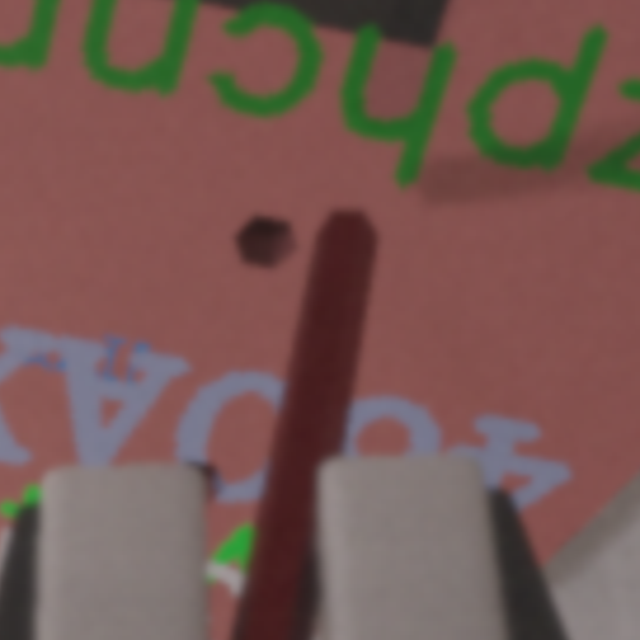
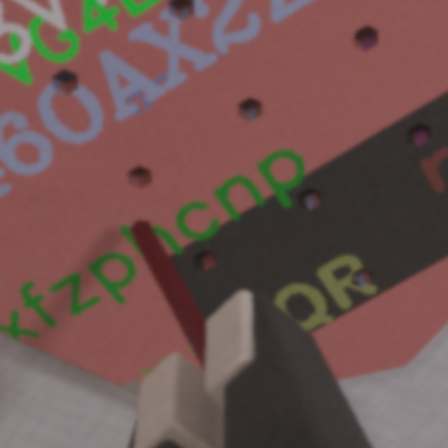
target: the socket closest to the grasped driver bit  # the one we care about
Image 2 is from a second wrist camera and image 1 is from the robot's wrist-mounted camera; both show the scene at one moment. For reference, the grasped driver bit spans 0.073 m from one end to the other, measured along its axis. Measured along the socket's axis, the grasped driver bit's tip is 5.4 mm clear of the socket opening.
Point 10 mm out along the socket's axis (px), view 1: (271, 328)
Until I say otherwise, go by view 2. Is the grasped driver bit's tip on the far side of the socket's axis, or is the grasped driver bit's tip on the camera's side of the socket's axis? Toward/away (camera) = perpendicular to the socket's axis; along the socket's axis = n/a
Far side
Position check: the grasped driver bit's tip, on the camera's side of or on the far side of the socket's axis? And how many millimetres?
Far side, 6 mm
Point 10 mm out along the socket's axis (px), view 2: (146, 210)
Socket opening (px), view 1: (265, 242)
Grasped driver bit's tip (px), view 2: (140, 228)
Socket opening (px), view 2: (139, 177)
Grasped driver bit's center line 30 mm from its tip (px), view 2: (200, 338)
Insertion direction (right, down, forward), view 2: [-0.16, -0.61, 0.77]
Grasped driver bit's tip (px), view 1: (347, 233)
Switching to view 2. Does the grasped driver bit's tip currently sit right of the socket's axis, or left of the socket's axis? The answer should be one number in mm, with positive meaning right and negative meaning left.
-1
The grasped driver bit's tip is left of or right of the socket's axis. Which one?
Left
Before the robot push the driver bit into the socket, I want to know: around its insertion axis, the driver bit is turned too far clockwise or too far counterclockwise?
Too far counterclockwise
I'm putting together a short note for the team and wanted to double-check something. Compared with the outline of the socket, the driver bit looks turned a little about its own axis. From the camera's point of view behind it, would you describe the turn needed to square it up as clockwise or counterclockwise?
Clockwise
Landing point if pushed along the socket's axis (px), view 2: (137, 210)
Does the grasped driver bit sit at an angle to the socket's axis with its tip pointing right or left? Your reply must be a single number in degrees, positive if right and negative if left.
-10.4
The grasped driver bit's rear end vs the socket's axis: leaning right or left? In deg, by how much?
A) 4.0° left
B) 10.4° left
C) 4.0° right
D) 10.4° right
D
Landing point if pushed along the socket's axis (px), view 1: (342, 188)
